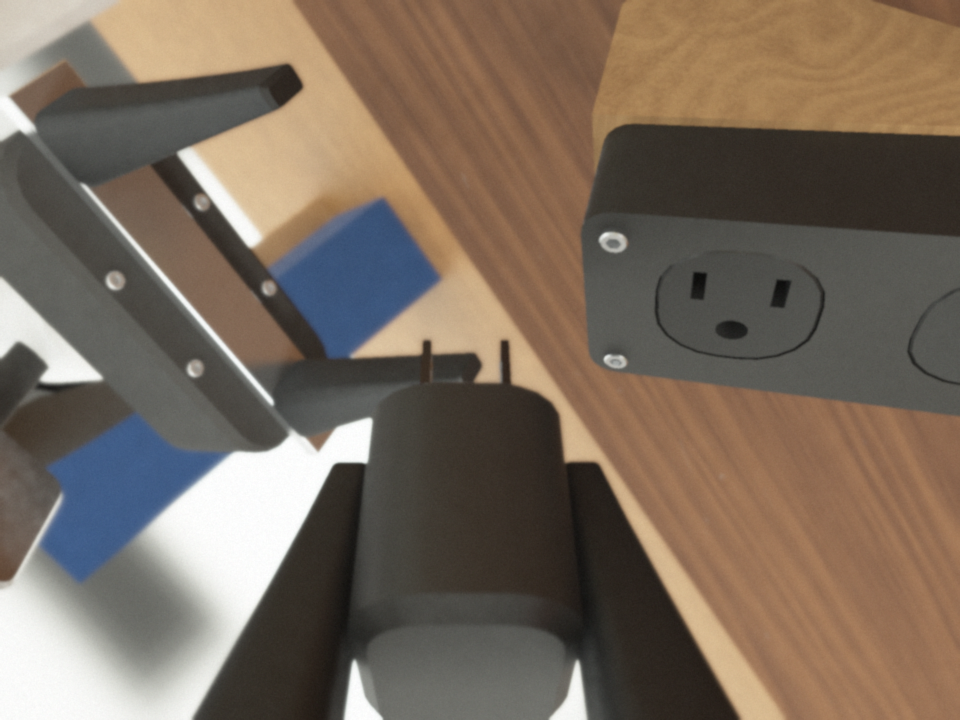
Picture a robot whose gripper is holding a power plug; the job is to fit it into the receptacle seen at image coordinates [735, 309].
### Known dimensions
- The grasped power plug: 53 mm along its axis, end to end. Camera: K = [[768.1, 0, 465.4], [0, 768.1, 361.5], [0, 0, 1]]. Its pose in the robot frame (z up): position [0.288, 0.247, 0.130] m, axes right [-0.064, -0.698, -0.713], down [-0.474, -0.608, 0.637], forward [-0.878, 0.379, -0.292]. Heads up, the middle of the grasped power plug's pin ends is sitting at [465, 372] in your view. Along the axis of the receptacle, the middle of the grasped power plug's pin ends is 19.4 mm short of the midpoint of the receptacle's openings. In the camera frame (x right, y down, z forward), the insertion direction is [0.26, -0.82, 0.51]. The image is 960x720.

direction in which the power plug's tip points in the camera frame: [0.00, -0.72, 0.70]

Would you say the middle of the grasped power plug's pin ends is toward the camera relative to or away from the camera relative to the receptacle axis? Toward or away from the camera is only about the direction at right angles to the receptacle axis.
away

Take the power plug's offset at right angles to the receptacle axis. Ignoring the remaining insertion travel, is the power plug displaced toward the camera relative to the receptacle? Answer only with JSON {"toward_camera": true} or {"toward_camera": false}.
{"toward_camera": false}

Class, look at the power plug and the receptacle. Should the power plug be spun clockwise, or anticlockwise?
anticlockwise

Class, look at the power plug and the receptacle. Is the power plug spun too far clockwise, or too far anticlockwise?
clockwise
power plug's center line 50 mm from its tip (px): [465, 661]
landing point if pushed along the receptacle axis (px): [493, 285]

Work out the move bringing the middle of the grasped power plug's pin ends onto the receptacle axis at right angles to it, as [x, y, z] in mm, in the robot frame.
[5.8, -35.9, -21.8]

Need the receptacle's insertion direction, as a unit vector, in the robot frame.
[-0.08, 0.51, -0.86]
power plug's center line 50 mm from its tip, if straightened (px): [370, 671]

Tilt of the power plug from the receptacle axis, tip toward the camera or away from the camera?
away

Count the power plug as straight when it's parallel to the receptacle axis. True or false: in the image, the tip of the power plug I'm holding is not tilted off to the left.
False

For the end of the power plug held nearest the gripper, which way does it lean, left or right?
right
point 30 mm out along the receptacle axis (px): [718, 468]

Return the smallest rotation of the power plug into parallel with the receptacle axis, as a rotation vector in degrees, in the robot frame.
[-16, -11, -5]
